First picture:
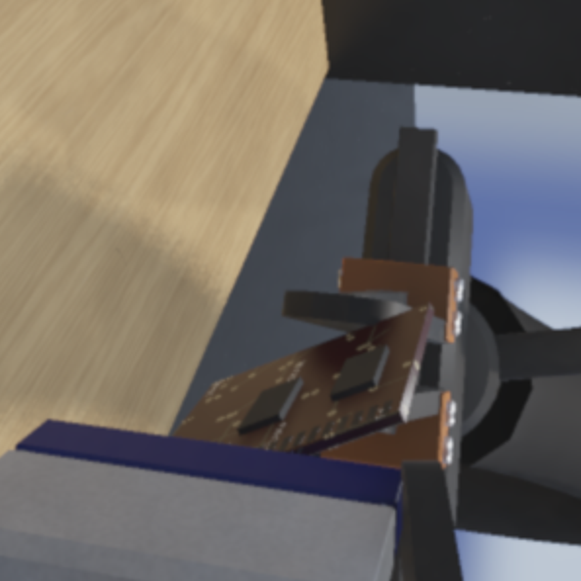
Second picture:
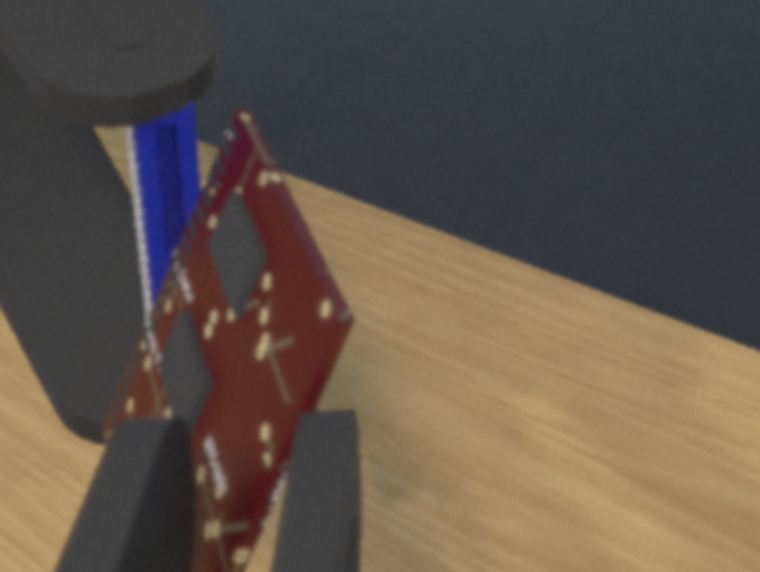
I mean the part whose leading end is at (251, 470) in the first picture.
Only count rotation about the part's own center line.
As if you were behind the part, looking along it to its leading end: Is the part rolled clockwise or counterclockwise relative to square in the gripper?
Clockwise
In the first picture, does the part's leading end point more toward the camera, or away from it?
Toward
